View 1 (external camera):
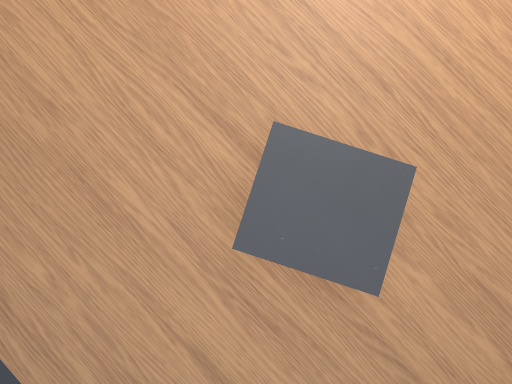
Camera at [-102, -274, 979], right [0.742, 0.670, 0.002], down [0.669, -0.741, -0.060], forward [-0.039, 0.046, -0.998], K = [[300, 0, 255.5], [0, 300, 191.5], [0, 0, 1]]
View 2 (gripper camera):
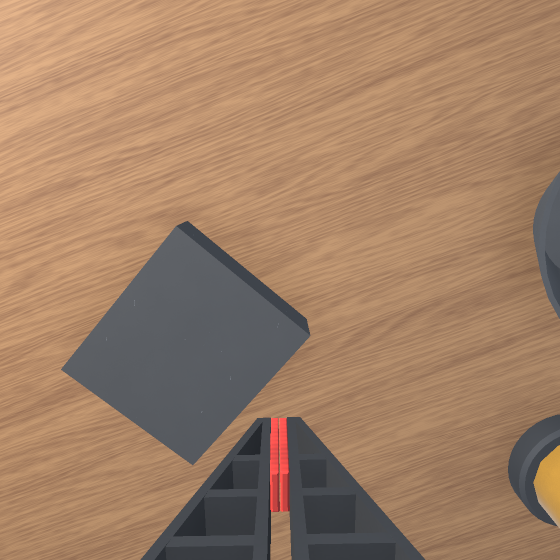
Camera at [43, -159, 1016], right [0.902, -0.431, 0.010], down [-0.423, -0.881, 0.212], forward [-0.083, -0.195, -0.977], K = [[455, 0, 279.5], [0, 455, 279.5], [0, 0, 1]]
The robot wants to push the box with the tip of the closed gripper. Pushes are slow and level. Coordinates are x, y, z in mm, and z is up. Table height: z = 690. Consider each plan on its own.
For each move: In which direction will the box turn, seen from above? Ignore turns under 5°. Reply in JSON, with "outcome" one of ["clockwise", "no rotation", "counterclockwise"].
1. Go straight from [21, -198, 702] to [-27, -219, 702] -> {"outcome": "no rotation"}
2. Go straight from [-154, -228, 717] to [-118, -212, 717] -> {"outcome": "clockwise"}
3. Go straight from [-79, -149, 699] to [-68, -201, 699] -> {"outcome": "no rotation"}
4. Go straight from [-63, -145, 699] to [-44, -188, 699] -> {"outcome": "clockwise"}
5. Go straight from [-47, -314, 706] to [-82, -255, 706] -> {"outcome": "clockwise"}
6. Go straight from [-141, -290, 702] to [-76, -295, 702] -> {"outcome": "counterclockwise"}
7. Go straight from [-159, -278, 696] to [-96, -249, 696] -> {"outcome": "no rotation"}
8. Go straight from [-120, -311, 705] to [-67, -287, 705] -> {"outcome": "counterclockwise"}
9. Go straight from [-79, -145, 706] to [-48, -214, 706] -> {"outcome": "clockwise"}
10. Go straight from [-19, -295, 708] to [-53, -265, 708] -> {"outcome": "clockwise"}
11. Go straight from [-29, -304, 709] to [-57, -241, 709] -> {"outcome": "no rotation"}
